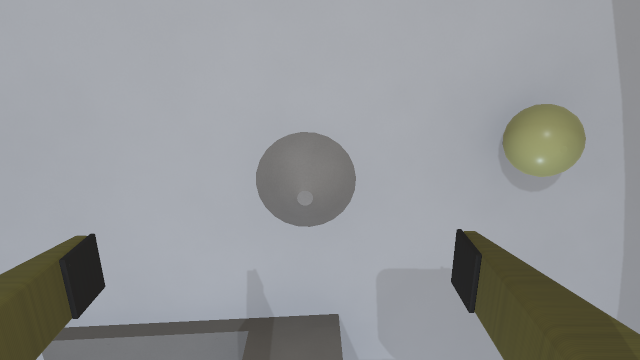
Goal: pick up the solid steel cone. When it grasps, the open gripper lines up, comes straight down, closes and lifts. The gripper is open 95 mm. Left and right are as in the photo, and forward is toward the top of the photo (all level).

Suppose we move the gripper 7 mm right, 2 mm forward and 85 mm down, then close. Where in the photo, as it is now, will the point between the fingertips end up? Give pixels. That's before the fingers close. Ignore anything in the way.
(307, 163)

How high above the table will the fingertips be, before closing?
16 mm

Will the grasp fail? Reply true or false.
true
